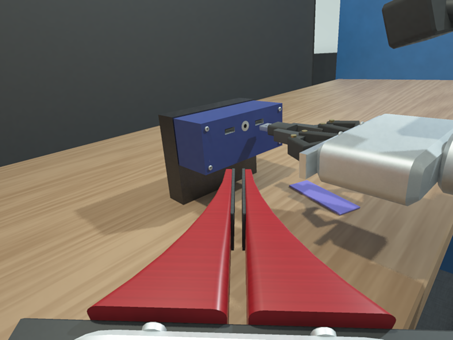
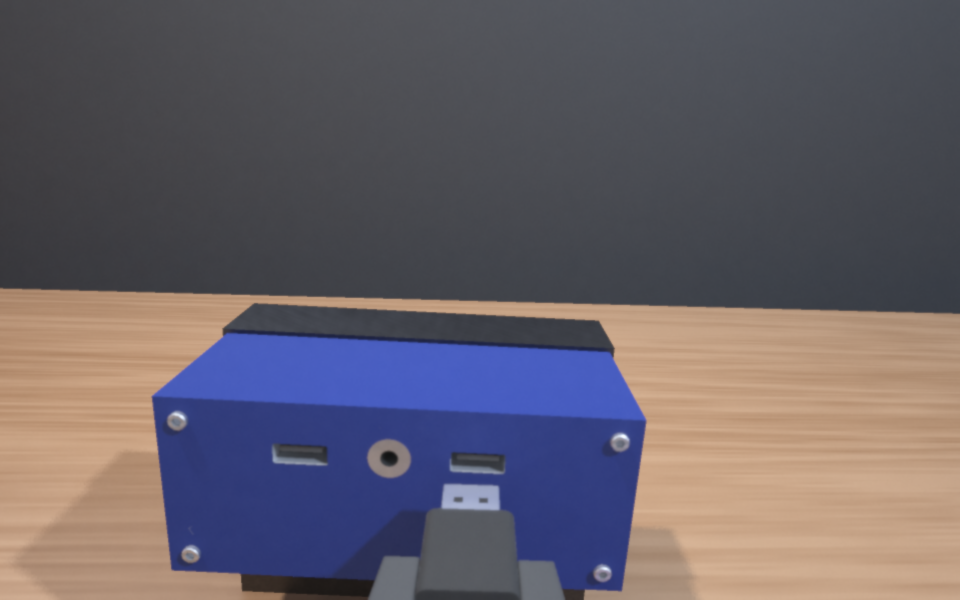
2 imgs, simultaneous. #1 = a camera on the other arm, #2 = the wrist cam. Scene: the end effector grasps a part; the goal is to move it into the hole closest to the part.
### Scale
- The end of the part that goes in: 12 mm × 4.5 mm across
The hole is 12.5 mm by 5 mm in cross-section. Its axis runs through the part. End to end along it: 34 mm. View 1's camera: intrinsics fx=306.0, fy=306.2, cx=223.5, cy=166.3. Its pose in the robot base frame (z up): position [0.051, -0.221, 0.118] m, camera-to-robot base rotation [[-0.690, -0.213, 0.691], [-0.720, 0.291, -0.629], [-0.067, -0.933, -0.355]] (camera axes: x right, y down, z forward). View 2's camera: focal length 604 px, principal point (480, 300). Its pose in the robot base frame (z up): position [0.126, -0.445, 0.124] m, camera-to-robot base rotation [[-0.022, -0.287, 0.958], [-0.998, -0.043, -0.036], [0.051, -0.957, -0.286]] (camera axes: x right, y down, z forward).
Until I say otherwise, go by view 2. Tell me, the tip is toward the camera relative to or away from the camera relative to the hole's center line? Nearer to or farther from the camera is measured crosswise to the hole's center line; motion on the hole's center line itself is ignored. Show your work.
View 2: tip at (471, 493), hole at (477, 462)
View 1: tip at (263, 126), hole at (259, 121)
Let g be the gap along the axis, d the offset away from view 2's camera, and s the offset to the right in view 2
s ≈ -1.4 mm
In view 2 it looks 6.5 mm out along the axis: 0.53 g + 0.85 d + 0.01 s = 6.5
In view 1 it looks 4.7 mm out along the axis: 0.76 g + 0.21 d + 0.62 s = 4.7
Solving: g = 6.3 mm, d = 3.7 mm
=> Away

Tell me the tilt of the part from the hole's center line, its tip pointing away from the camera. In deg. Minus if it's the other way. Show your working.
If it were straight, the part would be seen about 34° from end-on
It's seen about 34° from end-on
Its rear end leans 34 - 34 = 0°
=> 0

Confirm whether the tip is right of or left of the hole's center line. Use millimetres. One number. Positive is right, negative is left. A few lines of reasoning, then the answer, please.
Tip at (471, 493), hole at (477, 462)
Gap along the axis ≈ 6.2 mm
Pushed straight in, it lands at (471, 477)
Its miss has a component of 6.0 px left
Scale that way ≈ 4.37 px/mm
Offset = 6.0 / 4.37 = 1.4 mm
=> -1.4
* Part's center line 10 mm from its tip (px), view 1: (271, 128)
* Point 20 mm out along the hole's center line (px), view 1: (275, 124)
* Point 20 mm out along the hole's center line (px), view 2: (477, 518)
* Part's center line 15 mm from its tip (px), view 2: (469, 538)
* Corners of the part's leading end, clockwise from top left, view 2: (443, 483), (498, 485), (497, 502), (443, 501)
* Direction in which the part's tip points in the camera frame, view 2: [0.01, -0.29, 0.96]
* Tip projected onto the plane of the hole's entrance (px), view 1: (258, 125)

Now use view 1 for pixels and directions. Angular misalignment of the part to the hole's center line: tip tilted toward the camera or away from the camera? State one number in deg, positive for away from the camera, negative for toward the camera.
0

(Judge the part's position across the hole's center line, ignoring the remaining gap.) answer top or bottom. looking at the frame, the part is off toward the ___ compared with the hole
bottom

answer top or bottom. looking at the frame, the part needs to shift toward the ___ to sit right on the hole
top
